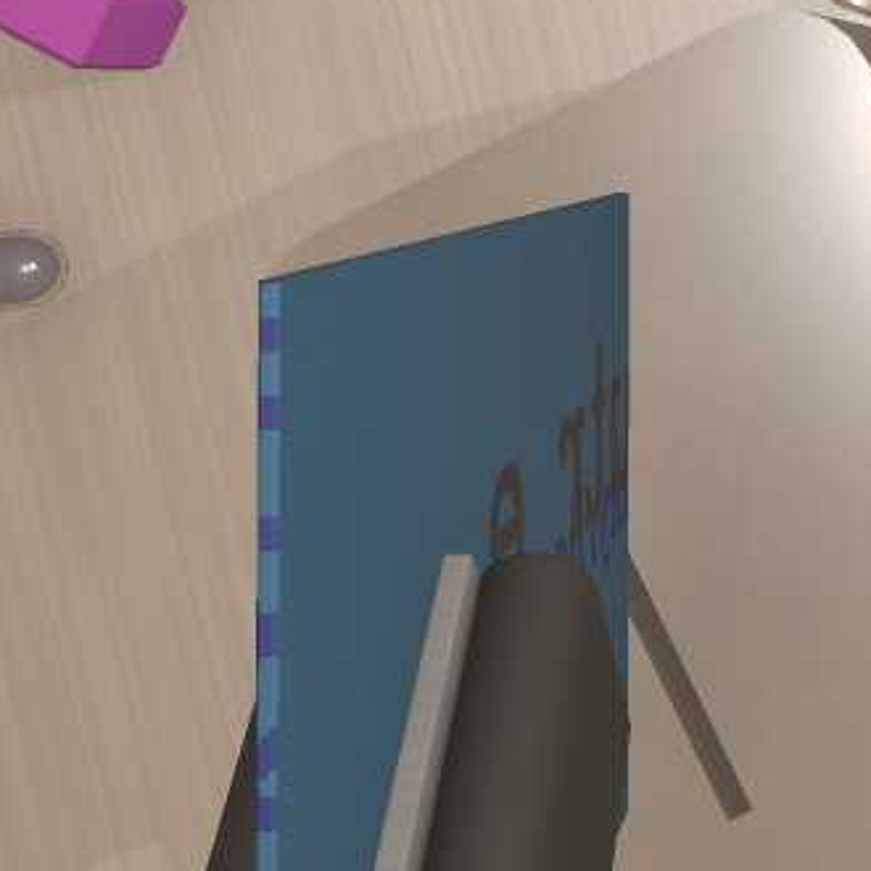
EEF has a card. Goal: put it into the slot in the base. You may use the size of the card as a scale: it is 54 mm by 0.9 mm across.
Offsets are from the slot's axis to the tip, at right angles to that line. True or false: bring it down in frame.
True
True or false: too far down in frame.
False
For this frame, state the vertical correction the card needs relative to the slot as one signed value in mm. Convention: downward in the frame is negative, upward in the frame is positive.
-4.8 mm
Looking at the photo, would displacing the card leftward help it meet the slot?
Yes
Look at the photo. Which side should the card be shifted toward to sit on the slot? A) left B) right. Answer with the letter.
A
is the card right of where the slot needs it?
yes
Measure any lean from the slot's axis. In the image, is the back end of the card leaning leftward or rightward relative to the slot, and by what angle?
Rightward, 4.9°
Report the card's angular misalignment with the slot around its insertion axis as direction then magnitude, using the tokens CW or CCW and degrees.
CW 26.3
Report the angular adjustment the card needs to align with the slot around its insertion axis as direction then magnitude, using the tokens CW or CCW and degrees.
CCW 26.3
